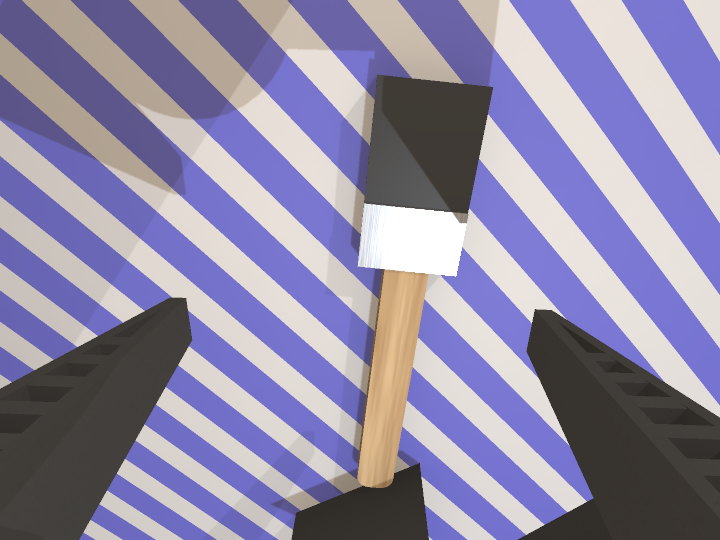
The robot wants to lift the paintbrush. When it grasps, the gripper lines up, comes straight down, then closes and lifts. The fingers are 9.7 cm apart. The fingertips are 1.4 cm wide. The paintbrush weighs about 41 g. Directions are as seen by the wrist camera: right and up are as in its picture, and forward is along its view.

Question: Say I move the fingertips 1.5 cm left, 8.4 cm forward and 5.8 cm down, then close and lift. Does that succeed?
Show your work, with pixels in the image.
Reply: Open fingertips: [223, 423] and [430, 431]
Their height above the table: 1.5 cm
Way in: clear.
Between the pads: nothing. They close 0.3 cm short of it.
Answer: No

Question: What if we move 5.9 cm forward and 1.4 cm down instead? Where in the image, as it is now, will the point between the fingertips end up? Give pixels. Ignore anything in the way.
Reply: [359, 341]

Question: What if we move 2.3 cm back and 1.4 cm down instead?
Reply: [358, 397]

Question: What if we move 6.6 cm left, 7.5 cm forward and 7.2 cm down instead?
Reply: [211, 464]

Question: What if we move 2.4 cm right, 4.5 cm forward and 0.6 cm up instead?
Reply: [420, 294]
